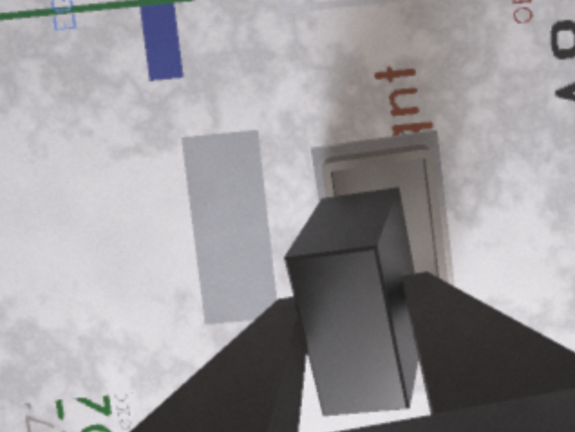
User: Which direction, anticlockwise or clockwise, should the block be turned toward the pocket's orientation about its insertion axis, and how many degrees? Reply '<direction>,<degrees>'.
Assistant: clockwise,3
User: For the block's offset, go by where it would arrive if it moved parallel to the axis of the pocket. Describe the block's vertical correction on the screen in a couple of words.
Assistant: Move it up
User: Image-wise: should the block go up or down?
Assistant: Up
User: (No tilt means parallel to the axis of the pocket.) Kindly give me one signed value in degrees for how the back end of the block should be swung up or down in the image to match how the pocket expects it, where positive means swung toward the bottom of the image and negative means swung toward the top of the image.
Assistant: -8°
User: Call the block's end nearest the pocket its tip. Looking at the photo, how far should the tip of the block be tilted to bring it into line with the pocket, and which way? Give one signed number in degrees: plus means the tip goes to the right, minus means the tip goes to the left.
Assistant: -9°
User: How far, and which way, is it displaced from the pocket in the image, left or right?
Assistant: 4 mm left
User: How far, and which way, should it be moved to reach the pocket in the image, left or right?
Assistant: 4 mm right
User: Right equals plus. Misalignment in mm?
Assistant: -4 mm
